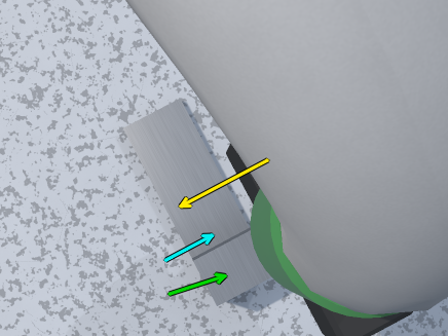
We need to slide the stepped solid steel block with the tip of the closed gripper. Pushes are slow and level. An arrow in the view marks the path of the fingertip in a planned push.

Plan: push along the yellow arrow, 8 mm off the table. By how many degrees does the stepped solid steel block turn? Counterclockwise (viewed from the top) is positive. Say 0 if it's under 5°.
37
